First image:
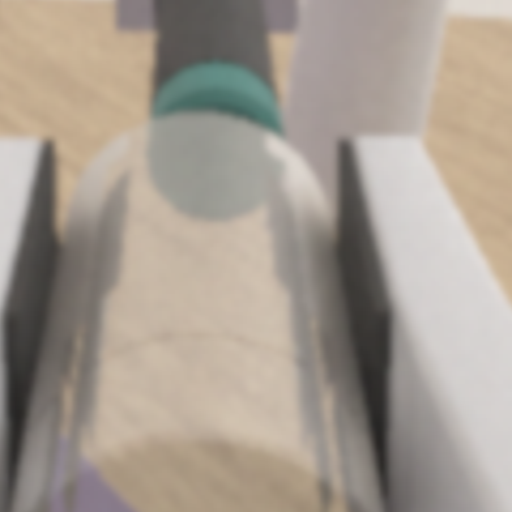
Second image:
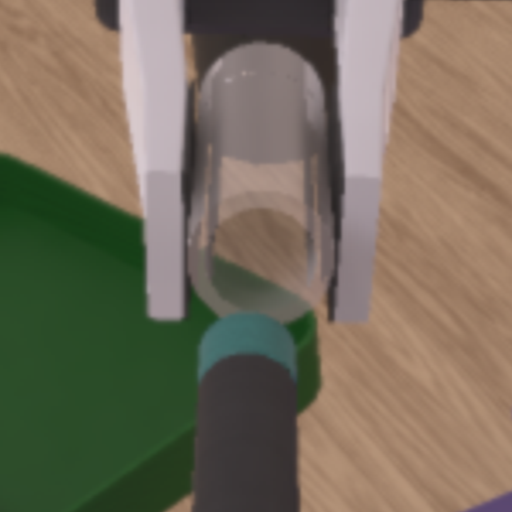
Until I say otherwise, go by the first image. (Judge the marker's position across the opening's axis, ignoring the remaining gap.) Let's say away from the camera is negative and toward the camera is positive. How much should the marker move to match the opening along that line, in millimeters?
+1.2 mm

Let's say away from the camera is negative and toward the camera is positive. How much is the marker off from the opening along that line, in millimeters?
-1.2 mm

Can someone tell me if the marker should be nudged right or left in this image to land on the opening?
It should be nudged left.

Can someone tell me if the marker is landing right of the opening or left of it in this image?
It's landing right of it.
